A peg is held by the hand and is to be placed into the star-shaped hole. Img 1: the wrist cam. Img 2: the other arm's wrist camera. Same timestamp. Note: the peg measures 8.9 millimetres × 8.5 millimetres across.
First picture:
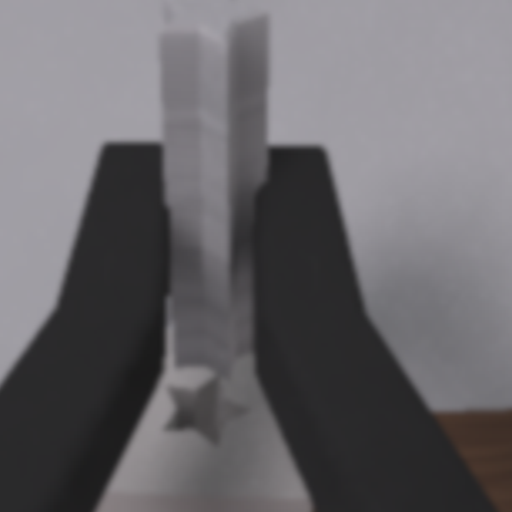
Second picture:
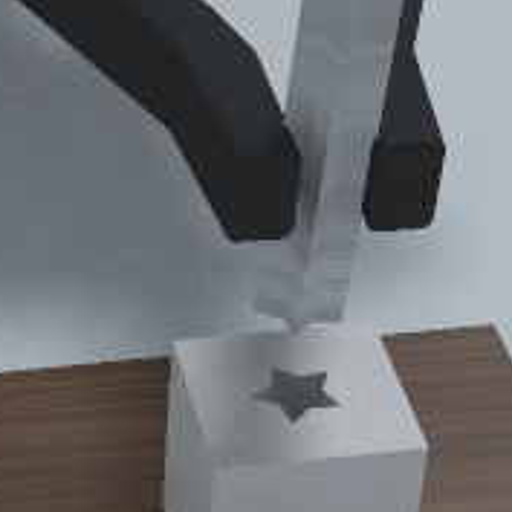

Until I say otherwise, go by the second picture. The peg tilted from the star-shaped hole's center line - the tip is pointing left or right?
left
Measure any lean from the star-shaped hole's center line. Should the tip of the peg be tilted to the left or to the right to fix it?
The tip should be tilted to the right.
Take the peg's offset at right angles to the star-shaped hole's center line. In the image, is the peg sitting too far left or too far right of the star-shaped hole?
Left
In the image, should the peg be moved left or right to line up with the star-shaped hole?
Right
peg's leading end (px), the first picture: [214, 349]
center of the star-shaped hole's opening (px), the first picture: [203, 409]
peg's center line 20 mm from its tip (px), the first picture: [211, 203]
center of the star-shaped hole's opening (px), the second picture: [296, 392]
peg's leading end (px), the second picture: [297, 311]
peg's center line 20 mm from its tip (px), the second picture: [326, 145]
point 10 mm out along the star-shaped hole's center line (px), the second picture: [304, 315]
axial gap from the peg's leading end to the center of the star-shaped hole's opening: 11 mm
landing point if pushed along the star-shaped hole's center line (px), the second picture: [289, 393]
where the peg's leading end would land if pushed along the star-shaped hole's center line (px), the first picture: [210, 410]
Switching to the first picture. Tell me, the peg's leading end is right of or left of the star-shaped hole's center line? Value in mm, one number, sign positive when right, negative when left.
1
